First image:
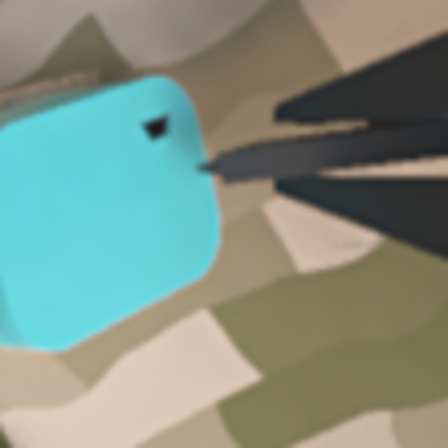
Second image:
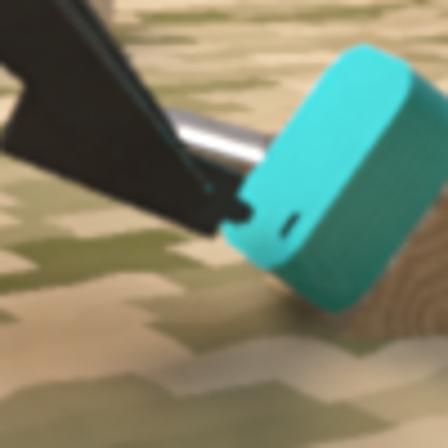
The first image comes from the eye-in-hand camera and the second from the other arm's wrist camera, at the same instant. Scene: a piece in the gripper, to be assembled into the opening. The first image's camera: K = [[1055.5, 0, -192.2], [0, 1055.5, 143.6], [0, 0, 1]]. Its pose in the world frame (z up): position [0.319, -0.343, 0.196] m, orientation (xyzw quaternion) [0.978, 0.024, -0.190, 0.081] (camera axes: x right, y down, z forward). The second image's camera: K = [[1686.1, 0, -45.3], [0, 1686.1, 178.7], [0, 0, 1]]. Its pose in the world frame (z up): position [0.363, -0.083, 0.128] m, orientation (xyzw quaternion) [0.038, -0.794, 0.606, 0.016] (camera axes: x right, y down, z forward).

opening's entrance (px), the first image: (157, 128)
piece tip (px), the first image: (199, 168)
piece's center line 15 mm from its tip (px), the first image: (315, 152)
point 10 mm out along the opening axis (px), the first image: (223, 119)
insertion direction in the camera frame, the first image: [-0.57, 0.10, 0.82]
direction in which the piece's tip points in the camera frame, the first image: [-0.69, 0.15, 0.70]
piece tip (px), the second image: (252, 216)
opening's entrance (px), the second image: (289, 224)
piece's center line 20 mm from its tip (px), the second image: (157, 176)
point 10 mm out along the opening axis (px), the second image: (247, 195)
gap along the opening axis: 0.003 m
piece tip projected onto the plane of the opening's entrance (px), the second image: (265, 225)
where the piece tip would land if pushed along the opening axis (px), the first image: (179, 170)

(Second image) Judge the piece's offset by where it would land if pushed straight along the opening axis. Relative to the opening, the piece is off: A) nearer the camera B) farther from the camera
B

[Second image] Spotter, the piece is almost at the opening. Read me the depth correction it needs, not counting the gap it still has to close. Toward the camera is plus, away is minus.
+7 mm

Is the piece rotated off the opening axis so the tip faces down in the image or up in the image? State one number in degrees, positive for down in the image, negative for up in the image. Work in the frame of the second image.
-10

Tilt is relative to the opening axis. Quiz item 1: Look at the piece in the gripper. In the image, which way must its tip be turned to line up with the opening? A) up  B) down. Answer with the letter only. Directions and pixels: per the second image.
B

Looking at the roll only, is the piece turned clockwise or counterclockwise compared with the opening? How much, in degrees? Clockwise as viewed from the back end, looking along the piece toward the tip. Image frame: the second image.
Hard to tell from this view: somewhere between 33° clockwise and 3° counterclockwise. A closer look or another angle would help.

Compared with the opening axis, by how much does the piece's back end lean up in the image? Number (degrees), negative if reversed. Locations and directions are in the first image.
2
